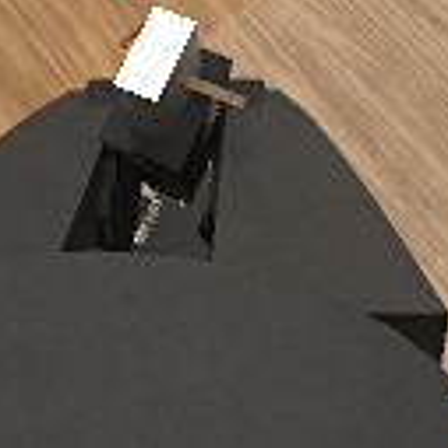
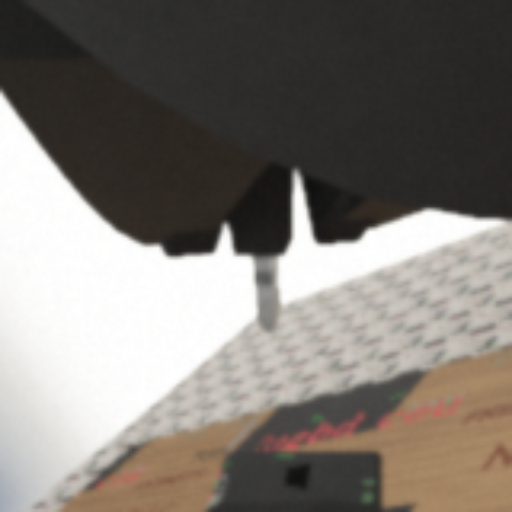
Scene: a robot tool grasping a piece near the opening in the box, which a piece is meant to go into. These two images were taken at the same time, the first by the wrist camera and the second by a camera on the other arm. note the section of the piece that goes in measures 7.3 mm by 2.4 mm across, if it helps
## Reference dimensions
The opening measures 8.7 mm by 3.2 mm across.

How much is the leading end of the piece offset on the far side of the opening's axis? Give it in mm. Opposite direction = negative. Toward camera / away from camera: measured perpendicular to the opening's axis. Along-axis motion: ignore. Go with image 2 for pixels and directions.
-0.8
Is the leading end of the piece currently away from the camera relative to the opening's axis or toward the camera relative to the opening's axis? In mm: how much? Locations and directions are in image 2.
0.8 mm toward
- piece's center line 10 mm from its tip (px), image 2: (263, 241)
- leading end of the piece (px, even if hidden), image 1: (188, 189)
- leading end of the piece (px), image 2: (269, 327)
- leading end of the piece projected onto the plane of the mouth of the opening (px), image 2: (280, 479)
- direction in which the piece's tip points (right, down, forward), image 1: [-0.01, 0.35, 0.94]
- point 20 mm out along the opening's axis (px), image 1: (204, 189)
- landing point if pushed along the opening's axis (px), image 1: (196, 223)
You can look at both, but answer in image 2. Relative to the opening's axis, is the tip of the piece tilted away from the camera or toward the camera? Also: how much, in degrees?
0.1° away
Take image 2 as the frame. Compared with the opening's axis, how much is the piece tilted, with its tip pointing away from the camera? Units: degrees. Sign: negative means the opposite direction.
+0.1
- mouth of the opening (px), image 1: (210, 222)
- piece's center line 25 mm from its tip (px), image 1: (175, 134)
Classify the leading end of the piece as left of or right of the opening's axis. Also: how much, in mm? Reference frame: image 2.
2.3 mm left
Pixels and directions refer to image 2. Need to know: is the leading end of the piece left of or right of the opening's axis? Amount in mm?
2.3 mm left
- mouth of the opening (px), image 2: (297, 475)
